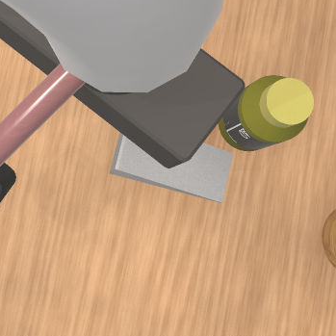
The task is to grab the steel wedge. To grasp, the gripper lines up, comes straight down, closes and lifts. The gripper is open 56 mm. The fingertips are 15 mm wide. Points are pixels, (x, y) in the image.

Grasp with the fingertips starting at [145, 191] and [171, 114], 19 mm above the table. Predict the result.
It's held firmly, and lifts cleanly.
